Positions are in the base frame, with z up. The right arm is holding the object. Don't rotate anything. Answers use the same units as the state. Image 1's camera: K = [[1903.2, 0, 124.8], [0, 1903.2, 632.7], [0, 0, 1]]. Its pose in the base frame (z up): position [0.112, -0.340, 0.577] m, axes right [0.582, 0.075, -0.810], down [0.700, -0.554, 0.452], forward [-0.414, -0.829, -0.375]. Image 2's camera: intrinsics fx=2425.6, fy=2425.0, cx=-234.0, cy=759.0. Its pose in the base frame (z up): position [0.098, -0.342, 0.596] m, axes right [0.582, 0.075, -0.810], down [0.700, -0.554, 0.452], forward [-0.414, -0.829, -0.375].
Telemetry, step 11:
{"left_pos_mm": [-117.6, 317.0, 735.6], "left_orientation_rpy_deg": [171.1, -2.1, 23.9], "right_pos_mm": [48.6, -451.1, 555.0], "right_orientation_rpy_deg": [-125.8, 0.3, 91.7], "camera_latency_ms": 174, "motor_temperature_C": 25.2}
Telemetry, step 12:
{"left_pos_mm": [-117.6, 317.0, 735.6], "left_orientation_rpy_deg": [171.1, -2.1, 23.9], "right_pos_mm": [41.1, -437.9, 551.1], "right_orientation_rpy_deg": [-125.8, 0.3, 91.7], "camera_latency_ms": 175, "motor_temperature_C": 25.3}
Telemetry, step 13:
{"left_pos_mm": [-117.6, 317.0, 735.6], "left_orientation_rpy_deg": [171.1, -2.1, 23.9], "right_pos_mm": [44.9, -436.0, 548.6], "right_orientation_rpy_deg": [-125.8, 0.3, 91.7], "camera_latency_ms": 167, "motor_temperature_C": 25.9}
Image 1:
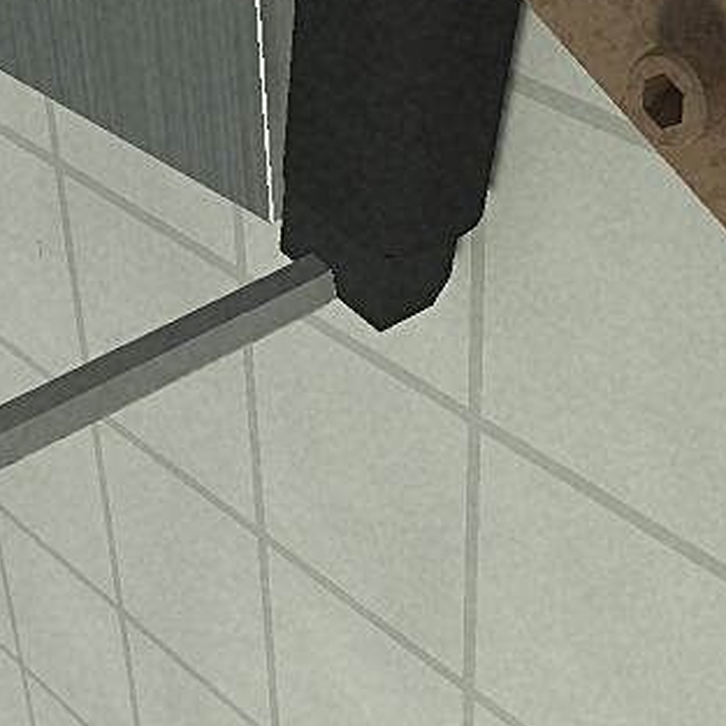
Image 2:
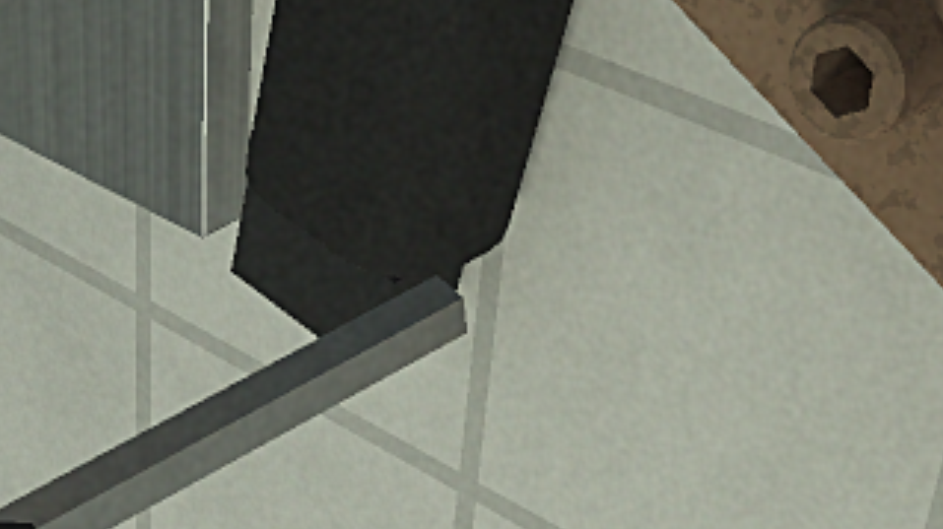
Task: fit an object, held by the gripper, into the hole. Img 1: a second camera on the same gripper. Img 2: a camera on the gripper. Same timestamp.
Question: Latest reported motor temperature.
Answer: 25.9 C

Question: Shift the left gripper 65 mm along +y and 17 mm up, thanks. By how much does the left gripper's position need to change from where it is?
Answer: [0.0, 65.0, 17.0]

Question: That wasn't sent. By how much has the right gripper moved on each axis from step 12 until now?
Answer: [3.8, 1.9, -2.5]

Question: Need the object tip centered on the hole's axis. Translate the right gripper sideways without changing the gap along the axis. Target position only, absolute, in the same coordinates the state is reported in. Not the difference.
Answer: [44.3, -435.9, 548.6]
